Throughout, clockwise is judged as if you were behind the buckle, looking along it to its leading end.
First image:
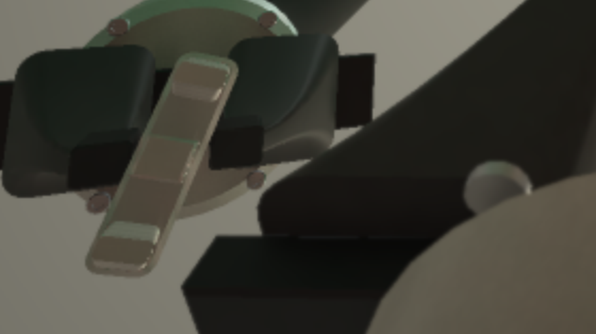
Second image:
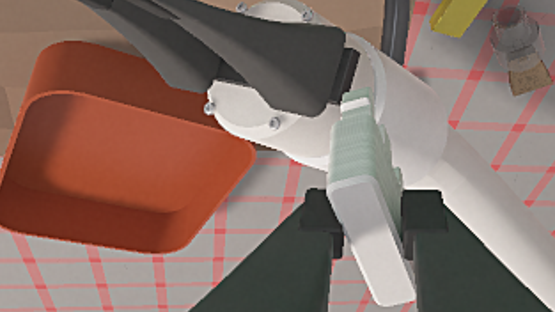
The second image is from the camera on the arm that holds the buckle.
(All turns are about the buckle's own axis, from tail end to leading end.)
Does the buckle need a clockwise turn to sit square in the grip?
yes
